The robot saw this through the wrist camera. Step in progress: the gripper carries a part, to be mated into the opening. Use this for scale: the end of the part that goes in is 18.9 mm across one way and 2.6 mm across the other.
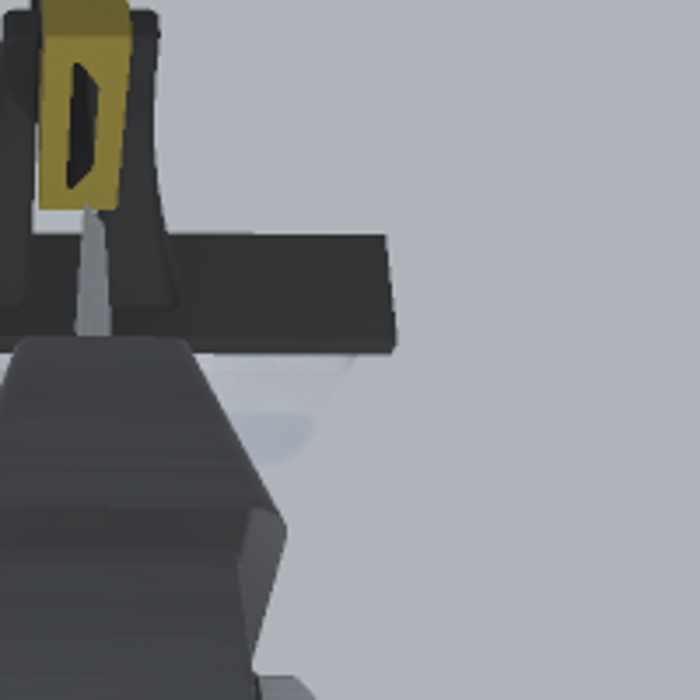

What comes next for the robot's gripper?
It's lined up and straight, so slide it straight in.
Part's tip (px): (90, 263)
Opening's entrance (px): (82, 128)
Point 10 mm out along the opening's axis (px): (85, 174)
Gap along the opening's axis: 27.8 mm
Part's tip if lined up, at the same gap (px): (89, 266)
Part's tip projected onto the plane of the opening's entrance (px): (83, 125)
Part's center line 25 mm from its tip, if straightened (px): (98, 415)
